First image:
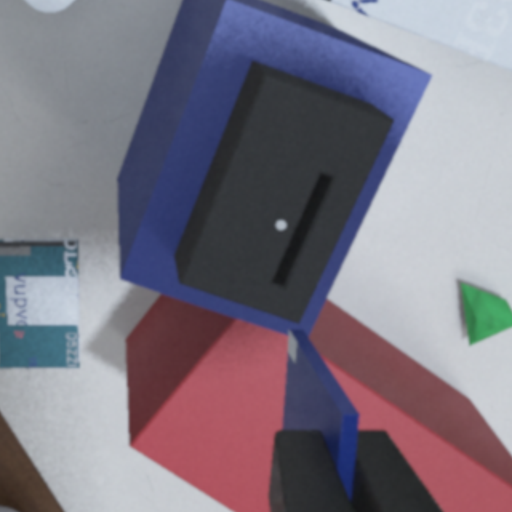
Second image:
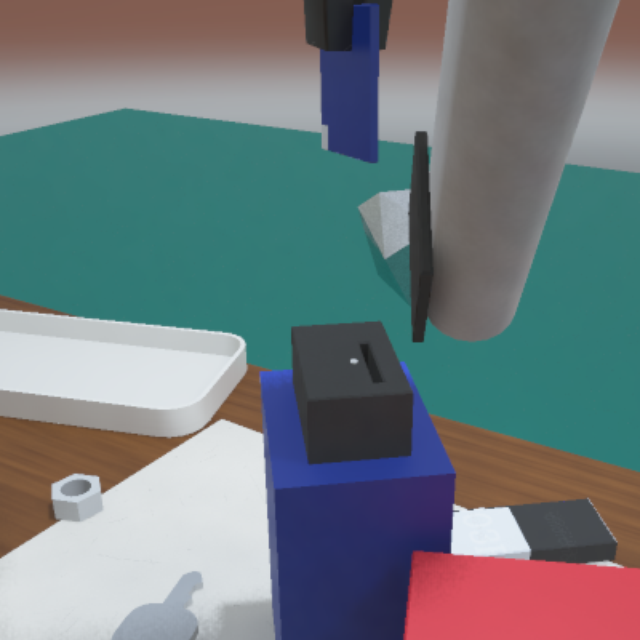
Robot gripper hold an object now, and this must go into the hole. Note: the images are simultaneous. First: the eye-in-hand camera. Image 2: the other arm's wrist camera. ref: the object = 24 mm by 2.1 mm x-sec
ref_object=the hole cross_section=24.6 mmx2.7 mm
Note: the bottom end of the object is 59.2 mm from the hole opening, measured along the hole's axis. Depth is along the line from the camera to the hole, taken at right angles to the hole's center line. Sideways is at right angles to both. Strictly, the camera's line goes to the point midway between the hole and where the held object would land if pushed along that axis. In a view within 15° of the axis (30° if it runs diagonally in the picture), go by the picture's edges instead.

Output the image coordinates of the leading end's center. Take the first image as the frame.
[290, 403]
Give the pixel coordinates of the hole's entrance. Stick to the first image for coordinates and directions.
[302, 231]
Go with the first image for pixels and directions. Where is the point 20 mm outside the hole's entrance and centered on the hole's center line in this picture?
[321, 263]
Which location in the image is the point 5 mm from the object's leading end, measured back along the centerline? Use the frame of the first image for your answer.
[297, 416]
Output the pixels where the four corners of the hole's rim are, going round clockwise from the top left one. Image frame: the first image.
[321, 173], [333, 178], [284, 287], [272, 283]
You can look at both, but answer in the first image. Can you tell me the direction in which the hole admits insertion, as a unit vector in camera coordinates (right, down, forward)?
[0.03, -0.39, 0.92]
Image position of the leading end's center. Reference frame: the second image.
[348, 155]
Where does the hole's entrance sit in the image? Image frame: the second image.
[370, 361]
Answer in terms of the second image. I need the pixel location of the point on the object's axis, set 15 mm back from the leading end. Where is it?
[348, 87]
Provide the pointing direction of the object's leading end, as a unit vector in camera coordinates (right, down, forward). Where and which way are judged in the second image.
[0.00, 0.93, 0.37]
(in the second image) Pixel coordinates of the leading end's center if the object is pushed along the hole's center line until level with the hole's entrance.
[349, 384]
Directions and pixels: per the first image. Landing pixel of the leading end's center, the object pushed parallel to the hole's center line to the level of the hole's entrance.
[242, 275]
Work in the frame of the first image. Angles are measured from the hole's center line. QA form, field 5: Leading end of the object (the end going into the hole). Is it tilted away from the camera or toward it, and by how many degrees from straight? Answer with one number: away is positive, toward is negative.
3°
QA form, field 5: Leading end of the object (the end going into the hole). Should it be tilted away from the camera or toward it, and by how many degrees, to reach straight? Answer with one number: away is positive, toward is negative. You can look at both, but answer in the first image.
-3°
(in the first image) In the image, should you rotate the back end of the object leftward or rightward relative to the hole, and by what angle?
Leftward, 3°
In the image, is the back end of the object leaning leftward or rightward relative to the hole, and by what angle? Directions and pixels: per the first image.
Rightward, 3°
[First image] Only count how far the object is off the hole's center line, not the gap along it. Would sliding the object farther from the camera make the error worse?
Yes
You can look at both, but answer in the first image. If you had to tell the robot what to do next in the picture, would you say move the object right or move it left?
I'd say move it right.
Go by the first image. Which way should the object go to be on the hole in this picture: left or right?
right
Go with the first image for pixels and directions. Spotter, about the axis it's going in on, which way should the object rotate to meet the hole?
Clockwise
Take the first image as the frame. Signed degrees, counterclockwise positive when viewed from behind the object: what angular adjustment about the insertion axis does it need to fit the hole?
-19
